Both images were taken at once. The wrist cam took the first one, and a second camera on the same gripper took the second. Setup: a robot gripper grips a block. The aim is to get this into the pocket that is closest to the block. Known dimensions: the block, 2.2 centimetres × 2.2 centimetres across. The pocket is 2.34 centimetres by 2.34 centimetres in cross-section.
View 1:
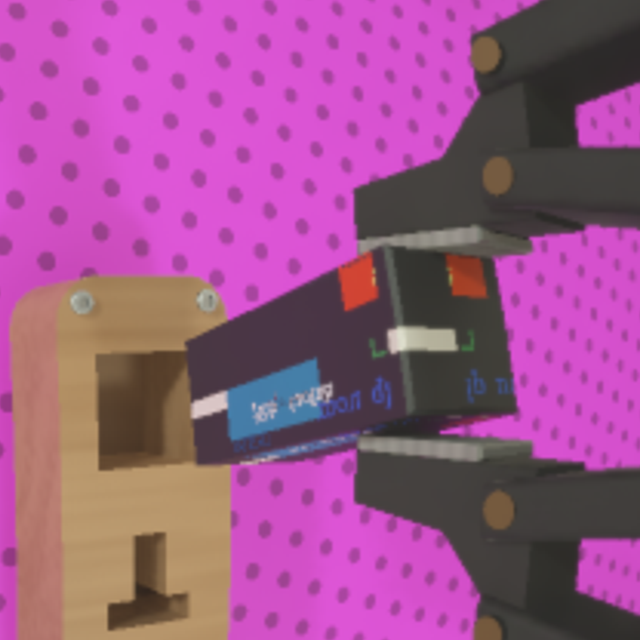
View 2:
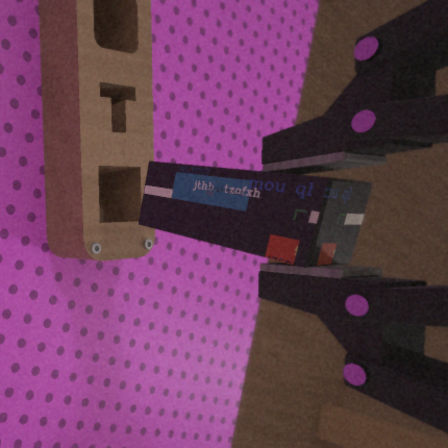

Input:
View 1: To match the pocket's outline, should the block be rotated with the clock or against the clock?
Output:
against
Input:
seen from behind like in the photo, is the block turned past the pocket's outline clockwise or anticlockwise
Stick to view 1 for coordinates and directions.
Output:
clockwise
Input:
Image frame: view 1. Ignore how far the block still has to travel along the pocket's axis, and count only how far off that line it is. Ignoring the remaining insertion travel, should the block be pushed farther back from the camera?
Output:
No.
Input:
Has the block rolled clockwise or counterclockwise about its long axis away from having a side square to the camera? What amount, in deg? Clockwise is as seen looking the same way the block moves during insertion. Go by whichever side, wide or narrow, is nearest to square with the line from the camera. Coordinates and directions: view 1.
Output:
clockwise, 14°
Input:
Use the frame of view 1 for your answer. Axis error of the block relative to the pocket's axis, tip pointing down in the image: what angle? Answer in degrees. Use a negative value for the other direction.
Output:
12
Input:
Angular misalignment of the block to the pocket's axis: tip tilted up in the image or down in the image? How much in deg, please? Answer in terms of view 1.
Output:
down, 12°
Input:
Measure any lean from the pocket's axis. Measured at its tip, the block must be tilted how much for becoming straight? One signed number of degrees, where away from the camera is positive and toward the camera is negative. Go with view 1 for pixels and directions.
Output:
-2°
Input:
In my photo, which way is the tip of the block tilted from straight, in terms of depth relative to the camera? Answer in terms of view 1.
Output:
Away from the camera
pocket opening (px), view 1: (148, 409)
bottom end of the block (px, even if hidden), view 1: (240, 403)
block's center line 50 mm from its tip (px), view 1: (427, 340)
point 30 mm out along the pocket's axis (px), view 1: (229, 417)
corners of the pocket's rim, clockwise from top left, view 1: (95, 353), (195, 350), (198, 462), (98, 471)
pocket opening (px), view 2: (120, 194)
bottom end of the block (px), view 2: (163, 194)
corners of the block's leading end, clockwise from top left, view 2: (148, 163), (188, 167), (177, 222), (138, 222)
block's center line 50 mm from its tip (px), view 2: (314, 219)
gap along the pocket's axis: 0.0269 m
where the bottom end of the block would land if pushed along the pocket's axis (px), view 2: (112, 199)
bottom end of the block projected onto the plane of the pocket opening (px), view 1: (168, 398)
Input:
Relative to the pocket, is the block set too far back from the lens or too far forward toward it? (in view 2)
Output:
Too far forward toward the lens, 4.8 mm.
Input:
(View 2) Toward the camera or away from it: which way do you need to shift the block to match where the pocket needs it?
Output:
Away
